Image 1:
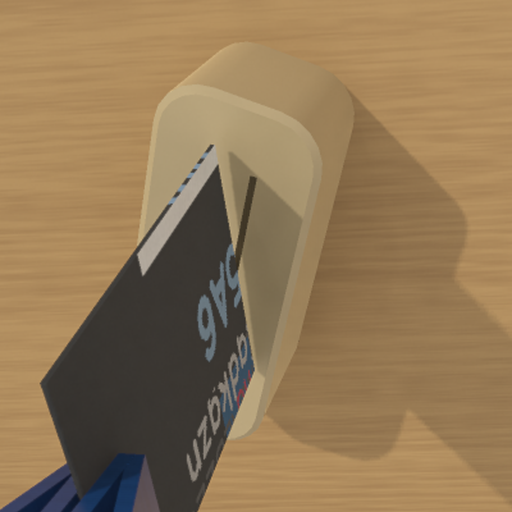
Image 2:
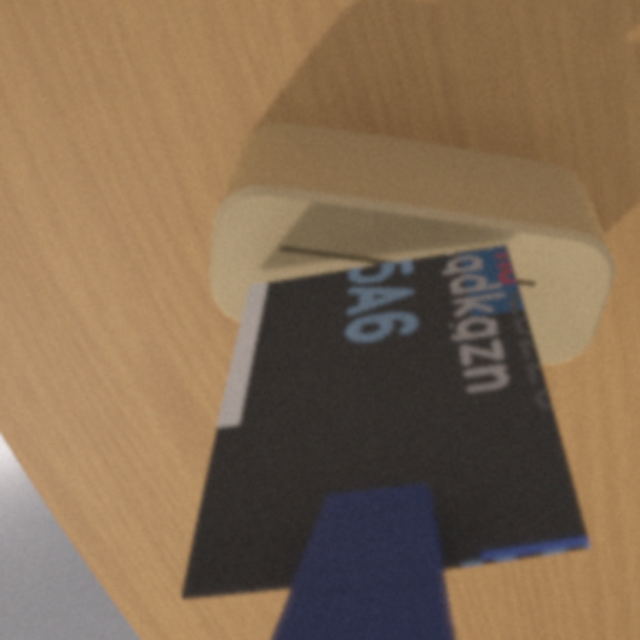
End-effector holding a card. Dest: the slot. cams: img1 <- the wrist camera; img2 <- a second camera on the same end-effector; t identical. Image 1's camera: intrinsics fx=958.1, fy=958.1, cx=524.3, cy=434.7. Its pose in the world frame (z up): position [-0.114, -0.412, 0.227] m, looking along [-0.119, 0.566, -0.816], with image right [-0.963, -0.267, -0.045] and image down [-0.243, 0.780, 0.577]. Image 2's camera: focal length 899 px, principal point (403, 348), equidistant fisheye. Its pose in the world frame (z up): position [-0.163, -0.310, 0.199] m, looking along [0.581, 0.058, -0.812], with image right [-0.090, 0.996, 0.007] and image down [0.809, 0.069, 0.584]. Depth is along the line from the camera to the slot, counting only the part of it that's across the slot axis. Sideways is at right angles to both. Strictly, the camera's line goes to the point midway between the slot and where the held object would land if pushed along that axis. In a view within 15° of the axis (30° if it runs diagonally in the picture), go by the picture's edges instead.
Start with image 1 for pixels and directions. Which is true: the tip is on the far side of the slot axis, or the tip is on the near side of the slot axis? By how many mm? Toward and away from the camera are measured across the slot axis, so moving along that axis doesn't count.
near side, 6.5 mm

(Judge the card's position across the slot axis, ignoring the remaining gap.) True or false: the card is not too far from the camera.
True

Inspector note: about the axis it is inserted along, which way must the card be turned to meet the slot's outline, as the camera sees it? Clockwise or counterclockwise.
clockwise

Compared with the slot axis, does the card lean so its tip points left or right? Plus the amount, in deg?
left, 3°

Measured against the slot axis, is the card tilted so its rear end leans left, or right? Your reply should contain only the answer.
right
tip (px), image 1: (234, 265)
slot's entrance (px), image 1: (231, 287)
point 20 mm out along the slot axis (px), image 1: (202, 331)
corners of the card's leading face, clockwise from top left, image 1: (211, 150), (216, 150), (254, 364), (250, 364)
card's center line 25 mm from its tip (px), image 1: (204, 324)
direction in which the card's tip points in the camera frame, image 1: [0.00, -0.60, 0.80]
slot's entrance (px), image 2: (409, 265)
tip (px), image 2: (377, 265)
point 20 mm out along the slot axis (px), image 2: (410, 319)
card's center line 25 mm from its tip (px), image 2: (377, 328)
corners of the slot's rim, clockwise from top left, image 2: (284, 245), (532, 280), (530, 286), (283, 251)
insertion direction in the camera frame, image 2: [-0.01, -0.58, 0.81]
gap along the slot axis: 2.0 mm
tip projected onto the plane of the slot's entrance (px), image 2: (377, 260)
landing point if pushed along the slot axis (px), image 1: (237, 261)

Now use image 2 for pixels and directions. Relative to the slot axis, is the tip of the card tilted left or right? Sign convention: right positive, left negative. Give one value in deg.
-1

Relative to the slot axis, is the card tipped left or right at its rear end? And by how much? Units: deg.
right, 1°

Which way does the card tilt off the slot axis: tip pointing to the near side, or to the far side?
far side
